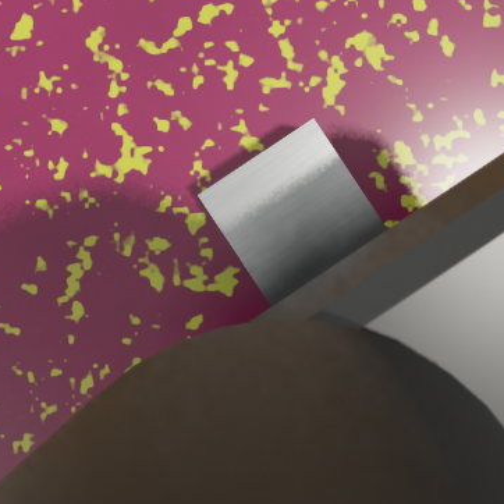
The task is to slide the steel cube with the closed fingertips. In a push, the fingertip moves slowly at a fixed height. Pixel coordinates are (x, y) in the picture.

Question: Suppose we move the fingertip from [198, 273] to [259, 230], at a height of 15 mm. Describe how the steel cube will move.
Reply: It slides along with almost no turn.
